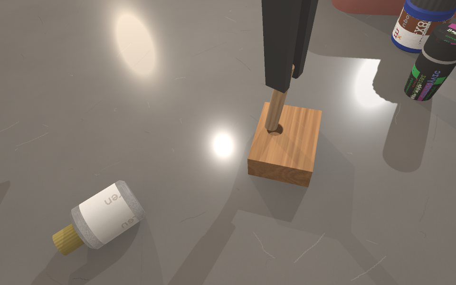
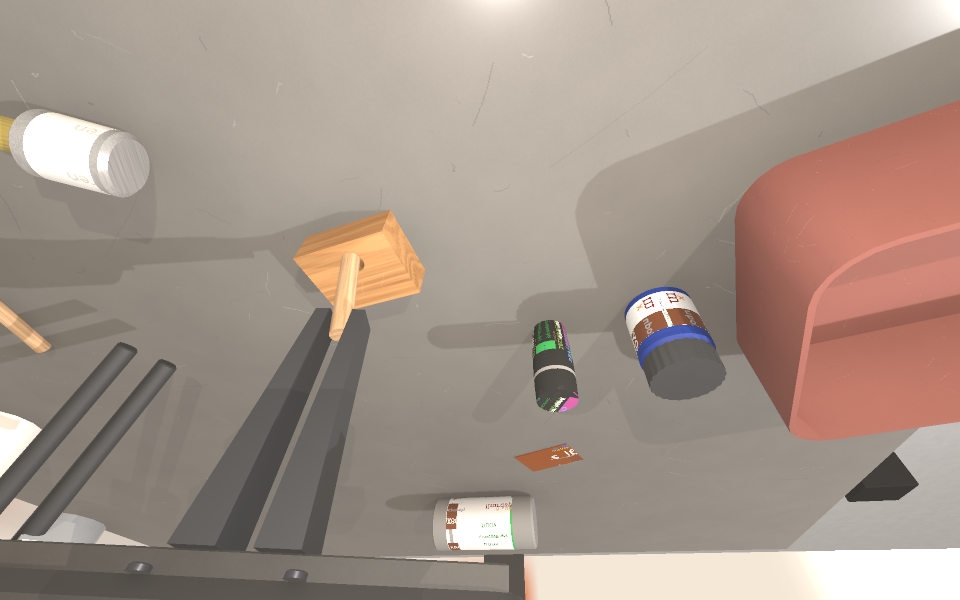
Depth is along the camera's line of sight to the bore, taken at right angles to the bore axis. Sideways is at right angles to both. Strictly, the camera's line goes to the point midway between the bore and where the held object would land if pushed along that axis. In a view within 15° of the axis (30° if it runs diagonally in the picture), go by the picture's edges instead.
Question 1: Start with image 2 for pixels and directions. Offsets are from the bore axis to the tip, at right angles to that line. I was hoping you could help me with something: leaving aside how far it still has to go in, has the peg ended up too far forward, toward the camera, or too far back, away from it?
forward
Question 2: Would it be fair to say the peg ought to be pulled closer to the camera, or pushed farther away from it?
pushed
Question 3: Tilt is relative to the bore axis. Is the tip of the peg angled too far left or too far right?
Too far left
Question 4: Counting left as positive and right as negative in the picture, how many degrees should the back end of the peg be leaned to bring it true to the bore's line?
10°
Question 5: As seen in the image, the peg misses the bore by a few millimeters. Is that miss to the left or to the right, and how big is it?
To the left, 1.6 mm
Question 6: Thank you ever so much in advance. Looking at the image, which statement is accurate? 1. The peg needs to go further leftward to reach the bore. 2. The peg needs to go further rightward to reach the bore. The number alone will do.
2
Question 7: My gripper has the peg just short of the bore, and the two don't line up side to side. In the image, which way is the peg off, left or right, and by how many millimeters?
Left, 1.6 mm
